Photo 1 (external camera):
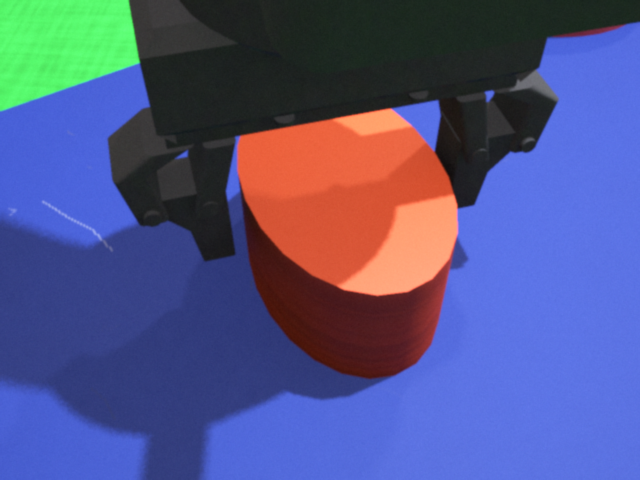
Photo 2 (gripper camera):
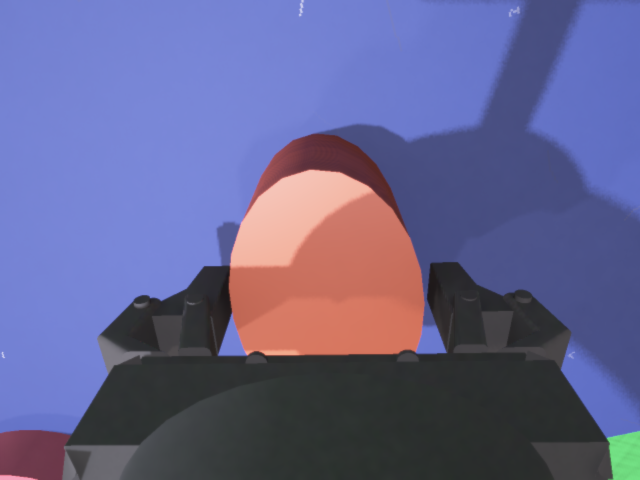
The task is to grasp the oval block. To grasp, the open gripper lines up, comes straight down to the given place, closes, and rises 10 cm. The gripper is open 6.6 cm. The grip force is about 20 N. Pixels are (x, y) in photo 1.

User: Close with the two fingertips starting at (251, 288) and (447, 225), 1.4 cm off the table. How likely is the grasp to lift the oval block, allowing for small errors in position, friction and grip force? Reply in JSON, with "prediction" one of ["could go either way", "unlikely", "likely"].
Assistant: {"prediction": "likely"}
